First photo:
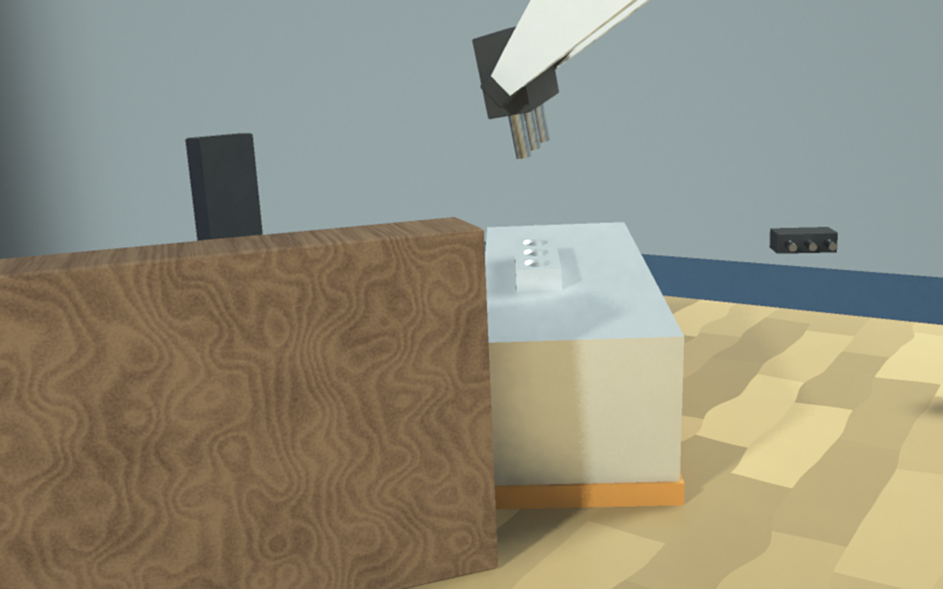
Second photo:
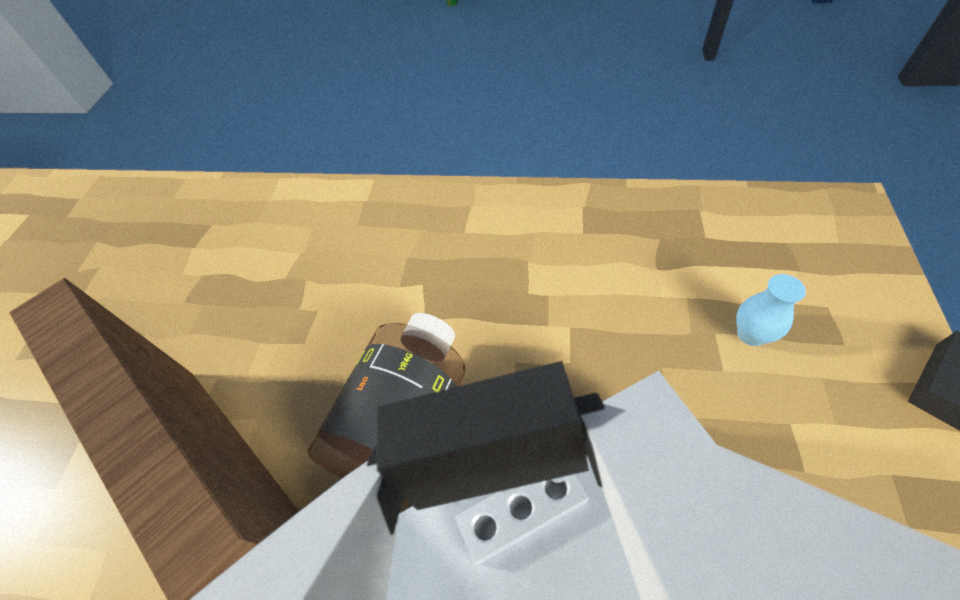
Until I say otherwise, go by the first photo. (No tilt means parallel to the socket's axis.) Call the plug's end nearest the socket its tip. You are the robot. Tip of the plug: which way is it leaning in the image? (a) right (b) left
a
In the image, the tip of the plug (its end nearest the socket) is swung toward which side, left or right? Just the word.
right
